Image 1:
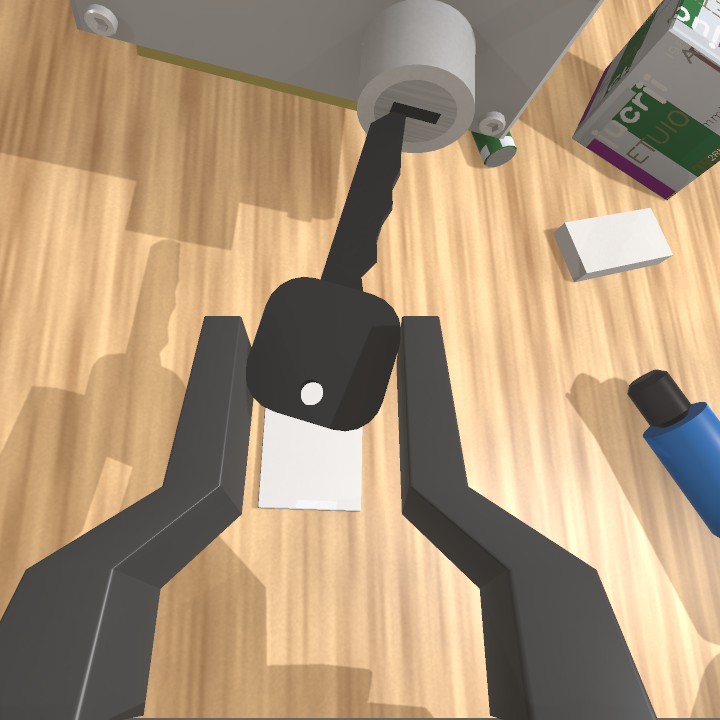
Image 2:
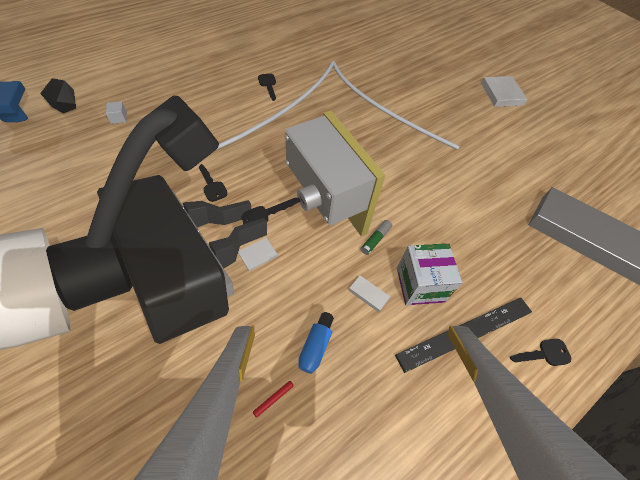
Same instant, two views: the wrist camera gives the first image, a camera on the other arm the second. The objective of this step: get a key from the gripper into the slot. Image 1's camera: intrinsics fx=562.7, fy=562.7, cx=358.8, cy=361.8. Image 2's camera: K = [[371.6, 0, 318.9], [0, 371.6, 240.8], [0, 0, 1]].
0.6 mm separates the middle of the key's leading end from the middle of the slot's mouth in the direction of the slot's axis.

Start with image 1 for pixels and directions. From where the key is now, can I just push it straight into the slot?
No. Swing the key's rear end 13.1 degrees right and 10.4 degrees toward the camera, pivoting on its tip. Twist it 15.0 degrees clockwise, as seen from its rear end. Shift the key 3 mm right. Then push it straight in.
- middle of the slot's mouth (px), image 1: (415, 113)
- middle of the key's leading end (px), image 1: (398, 117)
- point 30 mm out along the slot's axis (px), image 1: (407, 268)
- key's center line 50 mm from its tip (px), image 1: (311, 395)
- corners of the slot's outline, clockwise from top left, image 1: (393, 101), (441, 113), (435, 124), (389, 112)
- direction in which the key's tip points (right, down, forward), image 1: [0.29, -0.95, 0.14]
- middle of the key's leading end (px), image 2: (300, 199)
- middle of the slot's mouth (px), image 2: (302, 200)
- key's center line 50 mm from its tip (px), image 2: (247, 220)
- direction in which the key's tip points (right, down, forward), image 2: [0.93, -0.37, 0.02]
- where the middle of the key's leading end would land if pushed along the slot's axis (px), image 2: (300, 199)
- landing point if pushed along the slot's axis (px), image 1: (399, 114)
